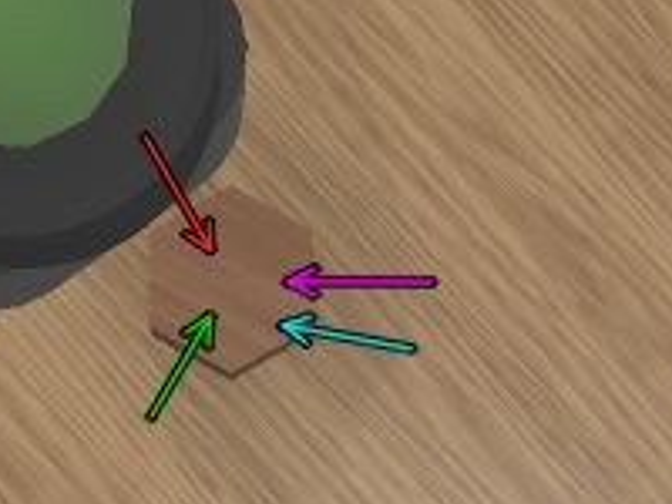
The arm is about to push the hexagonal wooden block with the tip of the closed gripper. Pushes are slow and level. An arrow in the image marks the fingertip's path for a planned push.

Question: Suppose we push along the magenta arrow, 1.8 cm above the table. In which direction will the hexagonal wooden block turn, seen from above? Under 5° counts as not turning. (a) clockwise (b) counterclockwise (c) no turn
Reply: c
